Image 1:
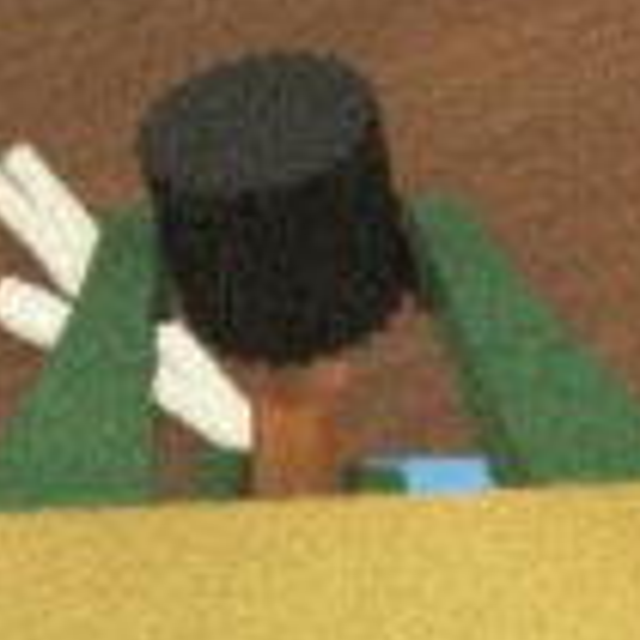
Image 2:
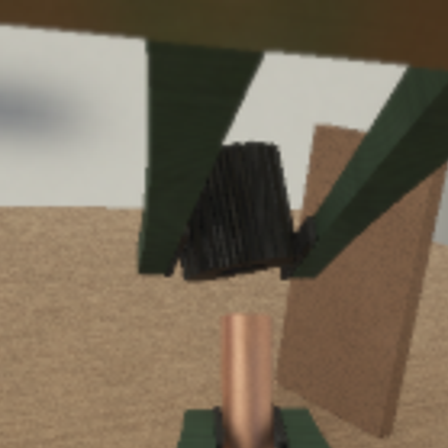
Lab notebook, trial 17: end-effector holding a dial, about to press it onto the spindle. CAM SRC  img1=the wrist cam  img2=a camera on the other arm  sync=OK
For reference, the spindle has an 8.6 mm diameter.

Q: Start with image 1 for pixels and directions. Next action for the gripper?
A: Swing the dial's back end 10° to the right, pivoting on its leading end. Shift the dial 2.0 mm toward the viewer. Then push it straight on.
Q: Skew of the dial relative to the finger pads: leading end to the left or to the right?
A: Right
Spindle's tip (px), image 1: (298, 373)
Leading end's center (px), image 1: (296, 289)
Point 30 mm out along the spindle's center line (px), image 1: (300, 99)
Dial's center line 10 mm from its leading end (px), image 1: (276, 203)
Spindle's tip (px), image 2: (245, 316)
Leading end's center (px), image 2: (241, 269)
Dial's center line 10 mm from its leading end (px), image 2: (230, 212)
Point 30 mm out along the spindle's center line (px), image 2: (242, 141)
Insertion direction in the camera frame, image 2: [0.02, 1.00, -0.05]
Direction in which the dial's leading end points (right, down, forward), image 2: [0.19, 0.98, 0.01]
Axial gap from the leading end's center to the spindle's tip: 8.3 mm
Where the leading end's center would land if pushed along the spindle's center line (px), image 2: (242, 318)
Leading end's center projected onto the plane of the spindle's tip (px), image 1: (296, 358)
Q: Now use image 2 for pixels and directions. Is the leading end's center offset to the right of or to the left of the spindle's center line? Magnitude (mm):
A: 0.6 mm left
